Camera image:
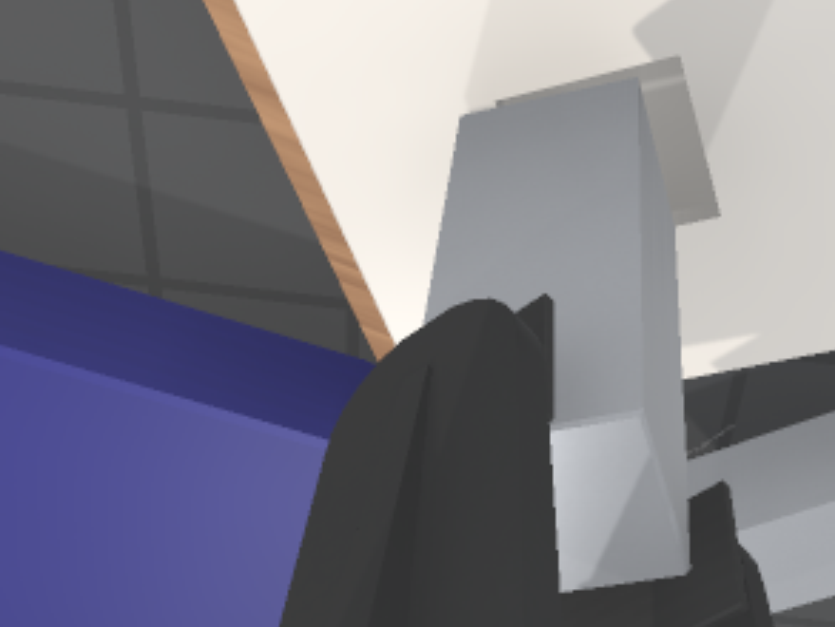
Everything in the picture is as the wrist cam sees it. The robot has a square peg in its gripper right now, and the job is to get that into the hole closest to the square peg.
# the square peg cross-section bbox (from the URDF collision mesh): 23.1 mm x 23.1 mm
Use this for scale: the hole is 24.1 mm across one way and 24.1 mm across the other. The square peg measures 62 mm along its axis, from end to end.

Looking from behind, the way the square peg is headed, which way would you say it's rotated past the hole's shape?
Clockwise.

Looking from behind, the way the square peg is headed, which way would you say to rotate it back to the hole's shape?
Counterclockwise.

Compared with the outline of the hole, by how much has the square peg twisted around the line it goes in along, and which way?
Clockwise, 2°.

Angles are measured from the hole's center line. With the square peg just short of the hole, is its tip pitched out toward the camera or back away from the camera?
Out toward the camera

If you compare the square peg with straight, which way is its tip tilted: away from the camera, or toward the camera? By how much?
Toward the camera, 2 degrees

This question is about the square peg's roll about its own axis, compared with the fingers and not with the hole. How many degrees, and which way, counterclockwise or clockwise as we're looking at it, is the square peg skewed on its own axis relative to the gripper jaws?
23 degrees clockwise

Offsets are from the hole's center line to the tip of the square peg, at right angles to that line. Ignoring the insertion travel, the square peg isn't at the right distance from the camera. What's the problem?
It's too far from the camera.

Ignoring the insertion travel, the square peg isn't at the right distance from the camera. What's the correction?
Bring it closer to the camera.

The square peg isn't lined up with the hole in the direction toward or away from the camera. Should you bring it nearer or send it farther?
Nearer

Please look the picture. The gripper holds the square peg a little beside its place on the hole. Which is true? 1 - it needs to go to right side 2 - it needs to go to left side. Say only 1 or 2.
1

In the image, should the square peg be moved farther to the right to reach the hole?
Yes

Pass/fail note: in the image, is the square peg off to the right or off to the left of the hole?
Off to the left
